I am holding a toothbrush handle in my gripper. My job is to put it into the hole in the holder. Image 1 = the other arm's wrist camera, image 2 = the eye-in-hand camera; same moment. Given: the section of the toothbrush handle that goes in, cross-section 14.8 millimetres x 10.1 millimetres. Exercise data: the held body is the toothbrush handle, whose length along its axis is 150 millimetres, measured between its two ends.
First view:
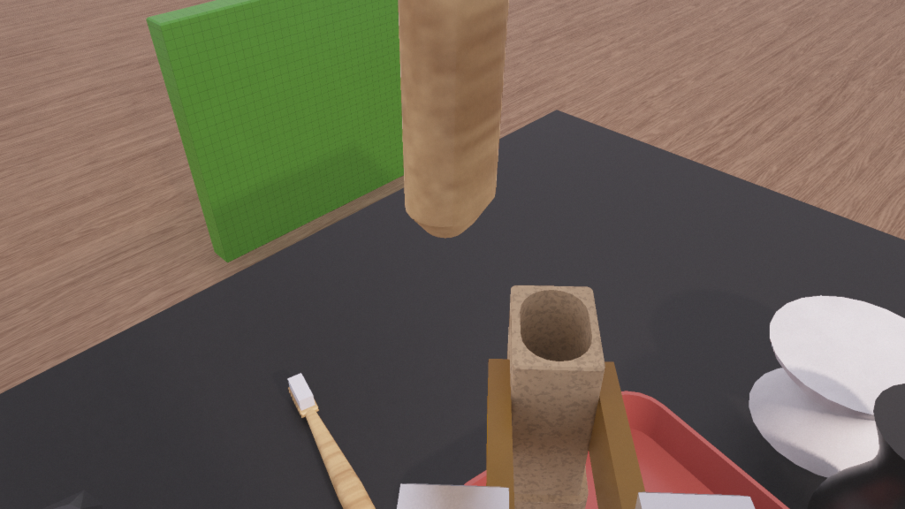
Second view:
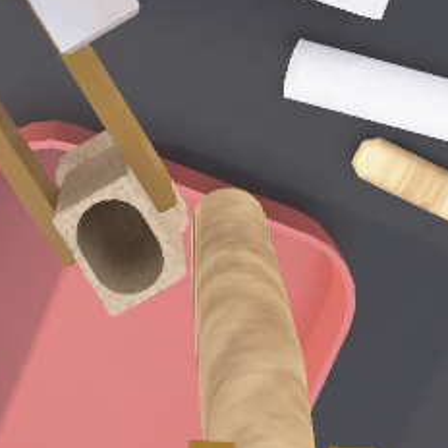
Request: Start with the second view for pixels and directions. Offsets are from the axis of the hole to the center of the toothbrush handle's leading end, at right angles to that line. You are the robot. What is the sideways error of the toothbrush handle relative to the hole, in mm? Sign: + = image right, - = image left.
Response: +15.2 mm
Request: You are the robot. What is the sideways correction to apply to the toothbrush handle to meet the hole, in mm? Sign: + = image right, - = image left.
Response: -15.2 mm
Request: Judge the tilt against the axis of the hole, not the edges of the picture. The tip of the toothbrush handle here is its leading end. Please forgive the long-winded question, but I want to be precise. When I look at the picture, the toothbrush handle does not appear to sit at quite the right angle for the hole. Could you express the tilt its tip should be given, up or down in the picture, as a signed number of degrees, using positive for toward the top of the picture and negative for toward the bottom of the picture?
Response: -2°
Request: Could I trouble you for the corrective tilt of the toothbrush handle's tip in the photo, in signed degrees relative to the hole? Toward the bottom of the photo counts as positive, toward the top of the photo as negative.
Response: +2°
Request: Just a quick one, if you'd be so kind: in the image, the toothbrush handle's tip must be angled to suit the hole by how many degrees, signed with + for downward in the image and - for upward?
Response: +2°
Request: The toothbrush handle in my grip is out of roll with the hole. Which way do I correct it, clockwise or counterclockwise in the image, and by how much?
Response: Counterclockwise, by 33°.
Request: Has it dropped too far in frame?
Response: No
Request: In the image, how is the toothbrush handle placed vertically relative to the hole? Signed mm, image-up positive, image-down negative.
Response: +7.1 mm
